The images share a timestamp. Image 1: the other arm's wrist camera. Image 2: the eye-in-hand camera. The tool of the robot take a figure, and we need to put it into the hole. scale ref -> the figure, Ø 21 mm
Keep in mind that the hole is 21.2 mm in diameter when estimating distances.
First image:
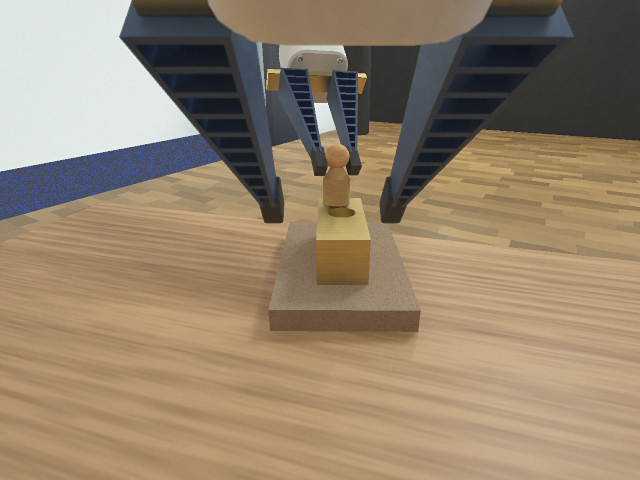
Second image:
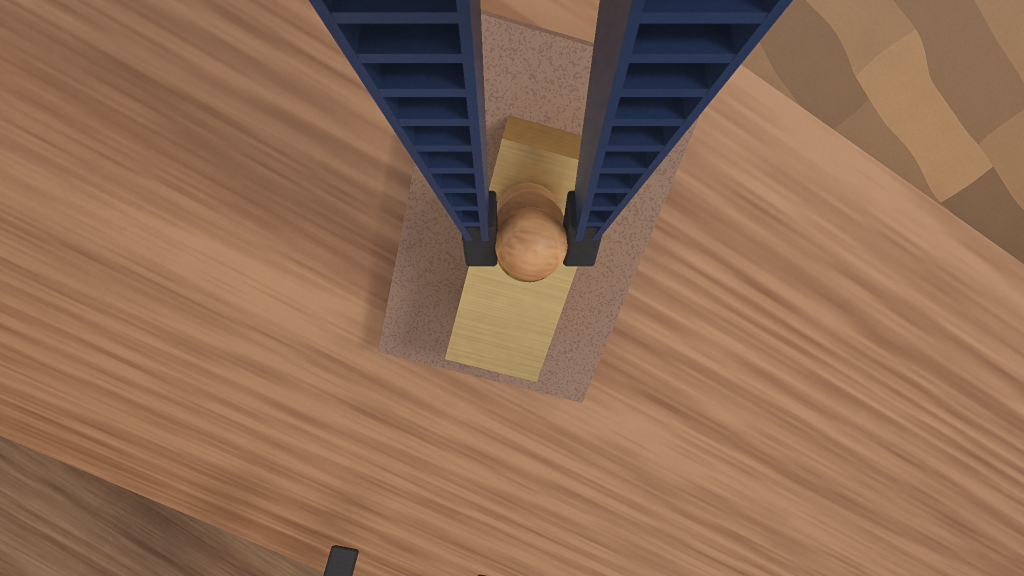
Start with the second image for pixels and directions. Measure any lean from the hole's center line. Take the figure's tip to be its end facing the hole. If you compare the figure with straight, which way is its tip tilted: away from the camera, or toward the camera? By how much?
Away from the camera, 10 degrees
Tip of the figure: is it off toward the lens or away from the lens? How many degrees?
Away from the lens, 10°
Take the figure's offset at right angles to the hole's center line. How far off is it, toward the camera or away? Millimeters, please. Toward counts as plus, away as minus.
+13.7 mm
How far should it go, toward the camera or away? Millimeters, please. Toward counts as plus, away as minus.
-13.7 mm
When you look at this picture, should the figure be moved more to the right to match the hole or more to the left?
right
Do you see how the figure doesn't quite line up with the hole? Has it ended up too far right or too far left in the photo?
It's ended up too far left.
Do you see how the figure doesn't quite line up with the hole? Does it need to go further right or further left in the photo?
It needs to go further right.
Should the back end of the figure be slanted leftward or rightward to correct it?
It should be slanted leftward.
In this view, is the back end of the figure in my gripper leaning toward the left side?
No
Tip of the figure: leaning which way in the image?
Left
